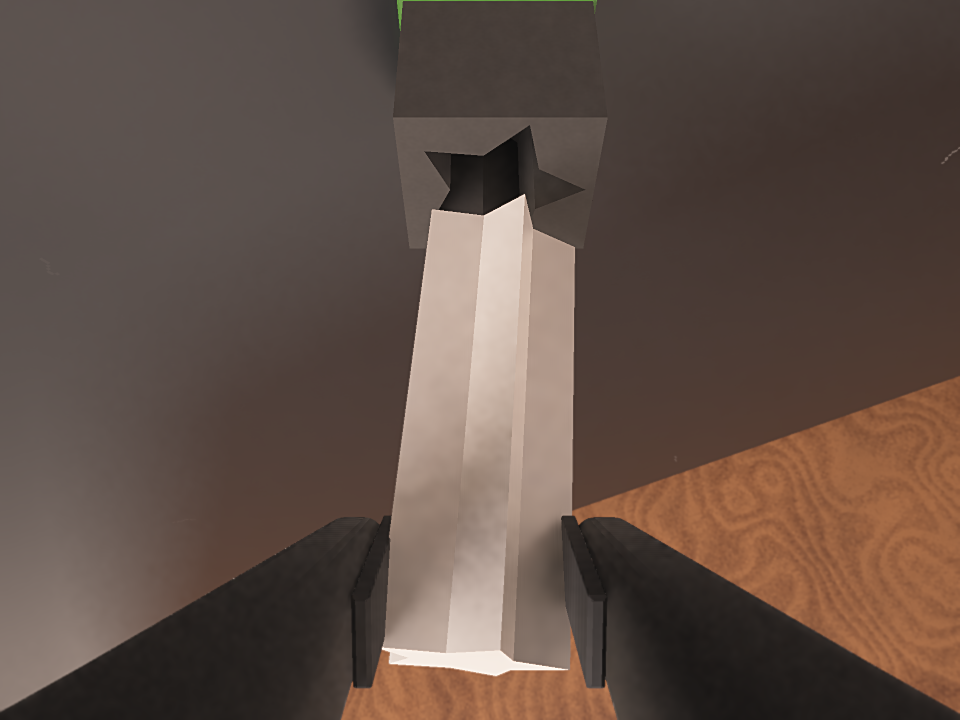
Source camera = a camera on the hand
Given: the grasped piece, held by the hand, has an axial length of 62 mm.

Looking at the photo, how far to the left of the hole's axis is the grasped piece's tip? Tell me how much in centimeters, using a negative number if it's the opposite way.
0.03

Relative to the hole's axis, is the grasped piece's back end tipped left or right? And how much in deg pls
Left, 4.1°

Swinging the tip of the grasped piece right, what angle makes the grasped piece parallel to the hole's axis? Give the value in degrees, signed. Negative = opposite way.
-4.1

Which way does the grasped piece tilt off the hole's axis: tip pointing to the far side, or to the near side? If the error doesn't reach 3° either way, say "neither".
neither

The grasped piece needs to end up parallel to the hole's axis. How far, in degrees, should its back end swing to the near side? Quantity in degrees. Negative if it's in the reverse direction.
1.6

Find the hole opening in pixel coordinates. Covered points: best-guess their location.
(498, 189)

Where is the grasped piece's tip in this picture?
(497, 242)

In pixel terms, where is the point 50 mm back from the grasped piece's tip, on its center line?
(473, 559)

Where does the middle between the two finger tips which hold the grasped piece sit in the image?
(479, 550)

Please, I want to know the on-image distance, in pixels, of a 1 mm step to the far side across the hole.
4.3

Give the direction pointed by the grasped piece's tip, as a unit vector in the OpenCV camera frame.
[0.07, -0.87, 0.48]

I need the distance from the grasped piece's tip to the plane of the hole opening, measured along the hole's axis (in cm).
1.13 cm

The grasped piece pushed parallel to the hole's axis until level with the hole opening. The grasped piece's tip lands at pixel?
(496, 189)

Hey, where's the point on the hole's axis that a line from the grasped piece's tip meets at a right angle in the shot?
(499, 242)
